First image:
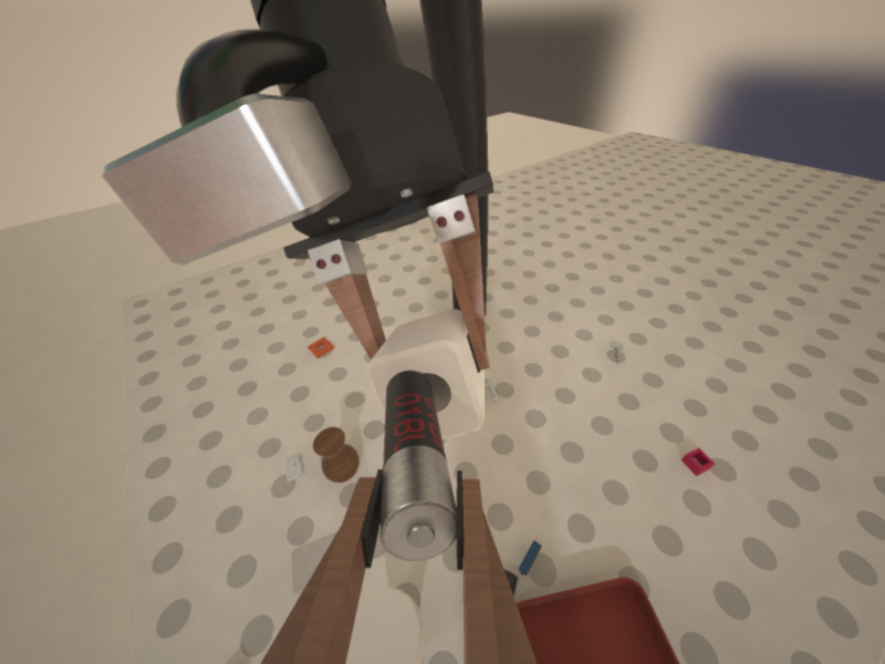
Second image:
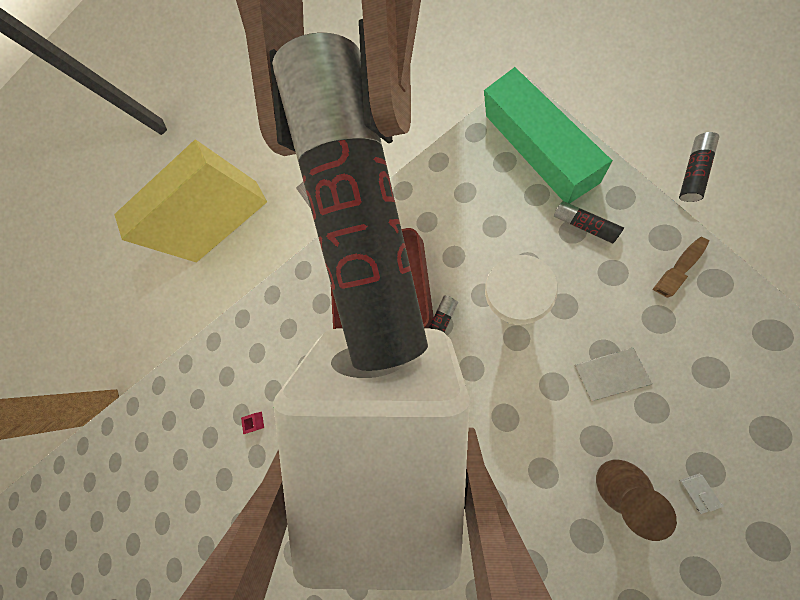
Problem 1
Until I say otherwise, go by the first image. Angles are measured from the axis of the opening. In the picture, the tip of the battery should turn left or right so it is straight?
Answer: right
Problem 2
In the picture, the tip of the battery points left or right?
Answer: left
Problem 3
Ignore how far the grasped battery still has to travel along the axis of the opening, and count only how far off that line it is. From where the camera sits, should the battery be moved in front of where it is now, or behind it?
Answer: behind
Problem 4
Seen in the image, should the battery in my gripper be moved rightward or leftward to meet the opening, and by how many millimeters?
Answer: Rightward, 8.1 mm
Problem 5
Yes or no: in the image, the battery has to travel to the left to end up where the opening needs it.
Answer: No
